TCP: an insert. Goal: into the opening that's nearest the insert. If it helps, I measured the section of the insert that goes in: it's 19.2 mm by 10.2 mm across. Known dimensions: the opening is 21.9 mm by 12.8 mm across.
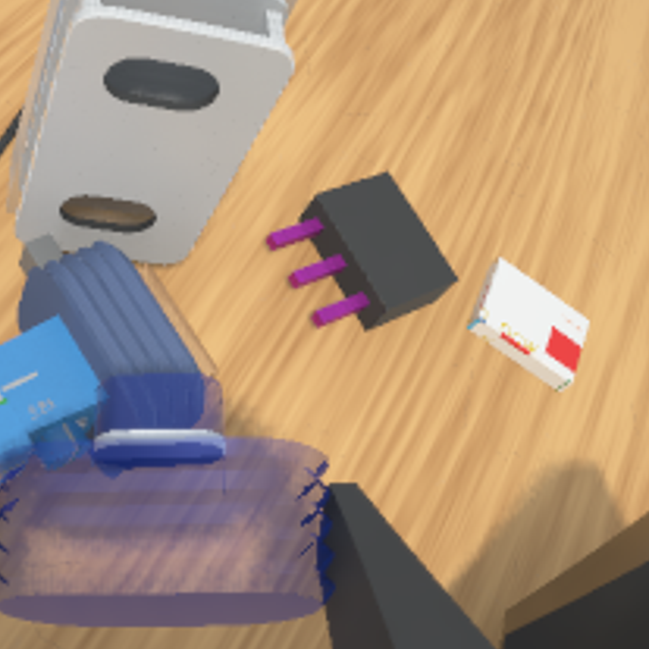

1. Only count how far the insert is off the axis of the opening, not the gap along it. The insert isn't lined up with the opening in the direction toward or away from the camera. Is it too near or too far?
Too near
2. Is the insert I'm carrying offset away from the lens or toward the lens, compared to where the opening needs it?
It's offset toward the lens.
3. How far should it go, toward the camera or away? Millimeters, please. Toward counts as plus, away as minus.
-1.6 mm
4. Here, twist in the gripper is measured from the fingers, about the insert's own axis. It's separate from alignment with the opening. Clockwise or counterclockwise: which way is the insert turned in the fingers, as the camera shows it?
counterclockwise
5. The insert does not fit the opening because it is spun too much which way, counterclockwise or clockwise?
counterclockwise
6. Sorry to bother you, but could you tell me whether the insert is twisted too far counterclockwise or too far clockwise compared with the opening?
Counterclockwise
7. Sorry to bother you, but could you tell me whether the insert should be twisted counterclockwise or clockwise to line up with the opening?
Clockwise
